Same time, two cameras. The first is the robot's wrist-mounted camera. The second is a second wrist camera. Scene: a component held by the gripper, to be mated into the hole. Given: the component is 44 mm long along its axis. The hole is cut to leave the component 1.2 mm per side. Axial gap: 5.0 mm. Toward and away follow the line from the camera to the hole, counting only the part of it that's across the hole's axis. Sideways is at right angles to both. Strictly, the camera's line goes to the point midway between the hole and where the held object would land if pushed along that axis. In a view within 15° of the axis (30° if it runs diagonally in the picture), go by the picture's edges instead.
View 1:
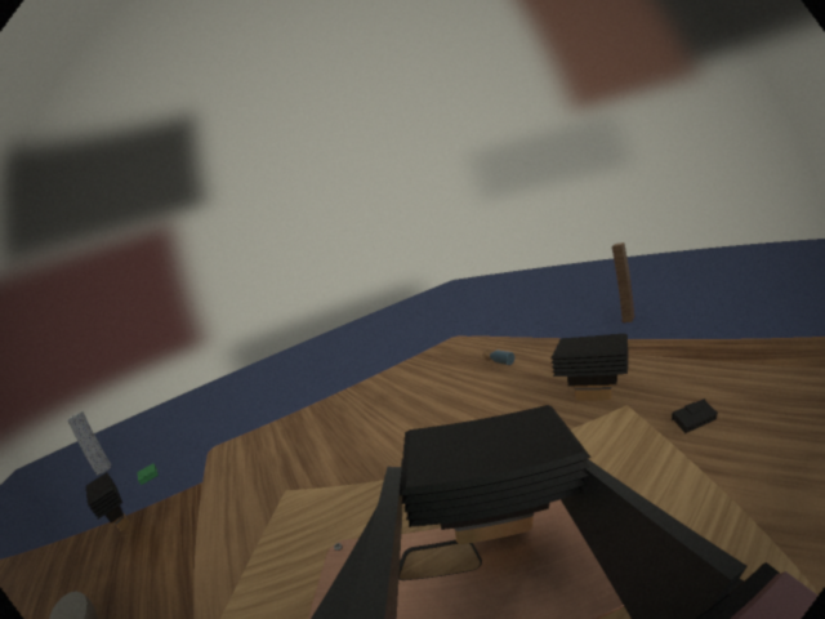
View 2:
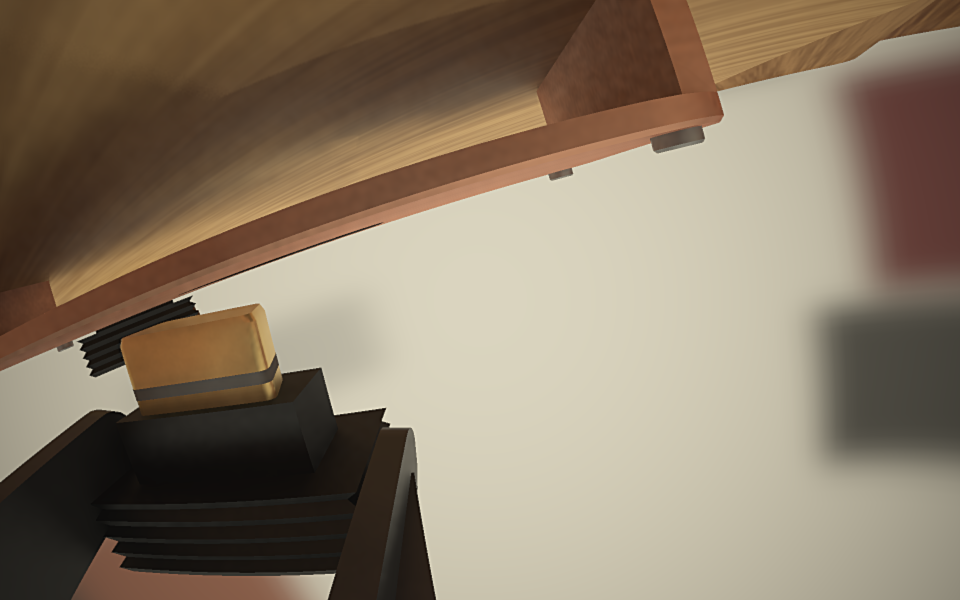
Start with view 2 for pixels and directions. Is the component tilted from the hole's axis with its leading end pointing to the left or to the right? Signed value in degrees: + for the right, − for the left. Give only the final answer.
6

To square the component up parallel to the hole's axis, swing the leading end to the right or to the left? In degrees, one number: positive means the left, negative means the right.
6

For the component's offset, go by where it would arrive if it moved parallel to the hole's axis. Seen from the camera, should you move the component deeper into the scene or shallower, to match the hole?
Shallower

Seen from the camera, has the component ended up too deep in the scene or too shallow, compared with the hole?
Too deep

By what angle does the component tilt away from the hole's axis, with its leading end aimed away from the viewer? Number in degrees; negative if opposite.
-3

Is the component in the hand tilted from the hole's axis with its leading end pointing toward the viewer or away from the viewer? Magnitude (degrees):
3° toward

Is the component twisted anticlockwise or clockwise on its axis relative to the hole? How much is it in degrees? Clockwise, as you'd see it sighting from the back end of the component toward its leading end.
0°

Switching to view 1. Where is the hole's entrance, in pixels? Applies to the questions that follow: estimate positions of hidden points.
(437, 559)

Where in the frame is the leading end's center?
(492, 527)

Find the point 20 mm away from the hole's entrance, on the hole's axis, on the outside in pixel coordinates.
(424, 532)

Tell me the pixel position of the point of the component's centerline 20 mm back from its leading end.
(491, 494)

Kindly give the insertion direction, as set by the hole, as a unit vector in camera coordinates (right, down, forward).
[0.28, 0.94, 0.18]

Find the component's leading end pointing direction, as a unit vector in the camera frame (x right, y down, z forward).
[0.17, 0.97, 0.18]

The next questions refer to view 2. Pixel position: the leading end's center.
(194, 319)

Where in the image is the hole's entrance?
(285, 256)

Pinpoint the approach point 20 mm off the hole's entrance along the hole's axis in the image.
(328, 377)

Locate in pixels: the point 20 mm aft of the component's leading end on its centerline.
(224, 423)

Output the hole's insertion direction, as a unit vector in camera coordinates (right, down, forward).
[-0.29, -0.94, -0.18]

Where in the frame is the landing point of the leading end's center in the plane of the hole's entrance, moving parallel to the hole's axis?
(185, 293)

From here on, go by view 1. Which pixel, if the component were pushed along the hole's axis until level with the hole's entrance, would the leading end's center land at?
(494, 533)
